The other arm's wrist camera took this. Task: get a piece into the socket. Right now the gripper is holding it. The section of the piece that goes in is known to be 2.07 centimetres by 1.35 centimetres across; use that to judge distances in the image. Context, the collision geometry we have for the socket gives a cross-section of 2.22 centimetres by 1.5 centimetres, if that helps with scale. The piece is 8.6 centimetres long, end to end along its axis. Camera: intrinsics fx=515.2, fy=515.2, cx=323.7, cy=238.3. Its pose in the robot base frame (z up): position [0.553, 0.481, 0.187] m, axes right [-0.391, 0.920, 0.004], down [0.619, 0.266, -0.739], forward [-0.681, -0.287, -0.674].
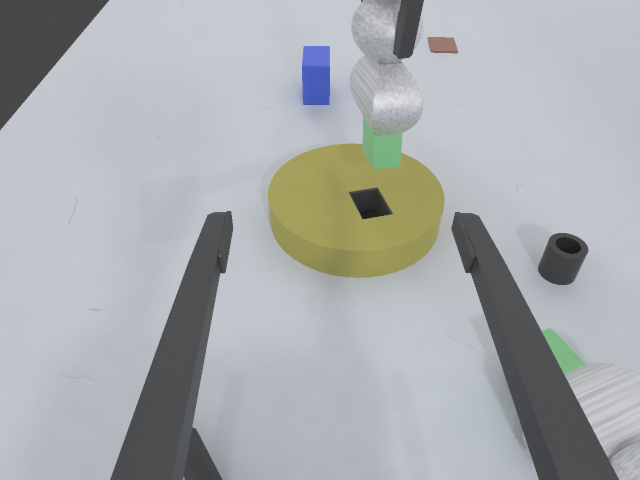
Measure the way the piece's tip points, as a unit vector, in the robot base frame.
[0.10, 0.07, -0.99]
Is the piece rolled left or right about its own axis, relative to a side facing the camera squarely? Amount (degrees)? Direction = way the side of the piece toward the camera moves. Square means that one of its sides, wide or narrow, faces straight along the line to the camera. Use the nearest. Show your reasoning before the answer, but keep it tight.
Across its tip, its midline runs from (368, 160) to (393, 157)
Square to the camera, that would run from (367, 158) to (393, 159)
So it's rolled about 17° right
Answer: 17° right
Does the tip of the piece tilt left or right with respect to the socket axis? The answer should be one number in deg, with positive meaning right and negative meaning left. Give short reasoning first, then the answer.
Tip at (380, 159)
50 mm back along its center line: (385, 55)
If it were straight, that would be at (389, 60)
The difference has a component of 4.8 px left
At about 2.32 px/mm, that's 4.8 / 2.32 = 2.1 mm
Its top leans asin(2.1 / 50) = 2° that way, so its tip points right
Answer: 2
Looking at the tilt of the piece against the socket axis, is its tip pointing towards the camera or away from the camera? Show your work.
If it were straight, the piece would be seen about 57° from end-on
It's seen about 63° from end-on
Its top leans 63 - 57 = 6° away from the camera, so its tip points towards the camera
Answer: Towards
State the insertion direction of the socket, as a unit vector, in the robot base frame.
[0.00, 0.00, -1.00]
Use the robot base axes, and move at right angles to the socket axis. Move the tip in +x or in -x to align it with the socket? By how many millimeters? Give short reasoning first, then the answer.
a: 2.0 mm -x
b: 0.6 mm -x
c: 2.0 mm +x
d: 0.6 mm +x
Move right ≈ -3.4 mm, along [-0.27, 0.96, 0.00]
Move away from the camera ≈ -1.1 mm, along [-0.96, -0.27, 0.00]
x: -3.4 × -0.27 + -1.1 × -0.96 = 2.0 mm
Answer: c
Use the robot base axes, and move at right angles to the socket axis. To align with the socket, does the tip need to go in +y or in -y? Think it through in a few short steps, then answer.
Move right ≈ -3.4 mm, along [-0.27, 0.96, 0.00]
Move away from the camera ≈ -1.1 mm, along [-0.96, -0.27, 0.00]
y: -3.4 × 0.96 + -1.1 × -0.27 = -3.0 mm
Answer: -y
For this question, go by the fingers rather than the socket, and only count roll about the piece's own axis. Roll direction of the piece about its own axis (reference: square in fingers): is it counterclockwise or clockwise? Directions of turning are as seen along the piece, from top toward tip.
Clockwise
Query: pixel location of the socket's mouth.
(370, 202)
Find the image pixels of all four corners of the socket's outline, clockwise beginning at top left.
(350, 192), (376, 188), (391, 213), (363, 218)
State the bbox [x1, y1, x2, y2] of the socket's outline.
[350, 188, 391, 218]
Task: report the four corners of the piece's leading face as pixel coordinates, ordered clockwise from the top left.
(363, 151), (387, 149), (399, 166), (373, 169)
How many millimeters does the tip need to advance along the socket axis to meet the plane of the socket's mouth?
26.9 mm
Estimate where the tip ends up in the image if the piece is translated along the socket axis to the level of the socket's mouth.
(376, 201)
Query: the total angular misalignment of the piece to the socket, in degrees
7
